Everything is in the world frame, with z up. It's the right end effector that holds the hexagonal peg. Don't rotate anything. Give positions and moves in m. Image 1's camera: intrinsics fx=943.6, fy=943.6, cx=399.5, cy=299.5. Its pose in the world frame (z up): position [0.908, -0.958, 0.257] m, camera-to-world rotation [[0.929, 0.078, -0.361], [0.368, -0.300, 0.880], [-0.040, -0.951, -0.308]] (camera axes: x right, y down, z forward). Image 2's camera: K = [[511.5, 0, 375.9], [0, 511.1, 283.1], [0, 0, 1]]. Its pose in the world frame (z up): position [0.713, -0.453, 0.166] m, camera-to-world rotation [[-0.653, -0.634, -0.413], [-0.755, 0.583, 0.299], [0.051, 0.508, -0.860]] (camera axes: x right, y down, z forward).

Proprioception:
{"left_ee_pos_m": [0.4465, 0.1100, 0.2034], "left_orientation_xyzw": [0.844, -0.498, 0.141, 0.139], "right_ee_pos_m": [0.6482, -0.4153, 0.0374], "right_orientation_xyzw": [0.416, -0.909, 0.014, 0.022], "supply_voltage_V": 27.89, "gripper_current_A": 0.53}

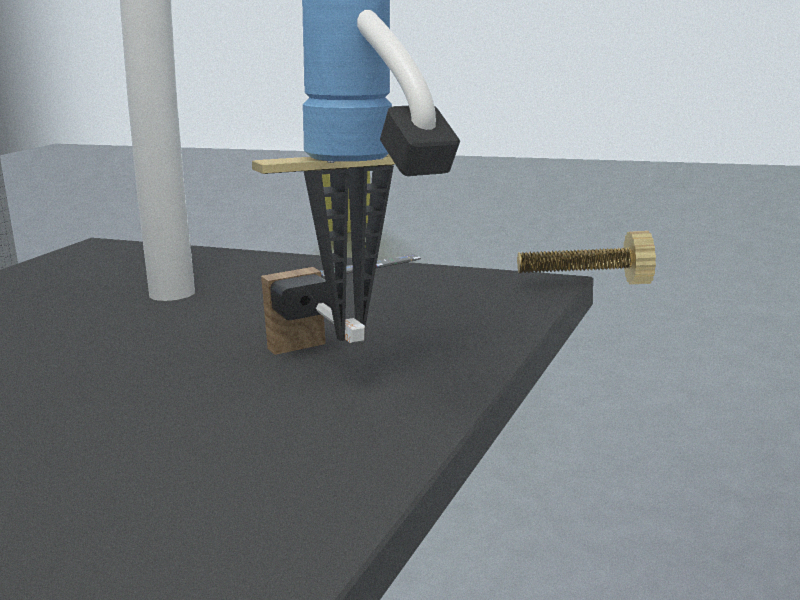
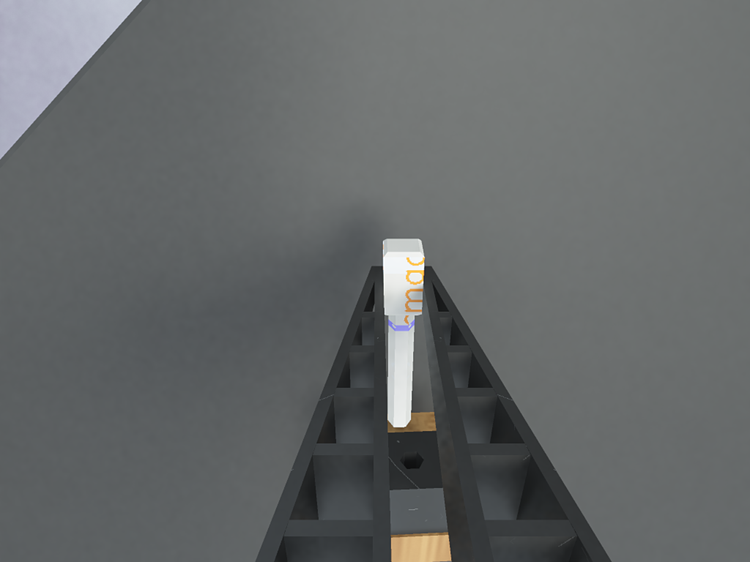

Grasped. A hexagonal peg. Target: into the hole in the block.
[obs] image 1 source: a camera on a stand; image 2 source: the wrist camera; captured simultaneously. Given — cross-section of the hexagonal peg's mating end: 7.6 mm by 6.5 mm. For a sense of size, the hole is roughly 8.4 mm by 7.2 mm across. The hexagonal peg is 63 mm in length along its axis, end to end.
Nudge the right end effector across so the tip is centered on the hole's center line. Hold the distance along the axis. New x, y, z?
[0.6451, -0.4189, 0.0386]

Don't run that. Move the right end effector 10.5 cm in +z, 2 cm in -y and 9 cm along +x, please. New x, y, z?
[0.7382, -0.4353, 0.1424]
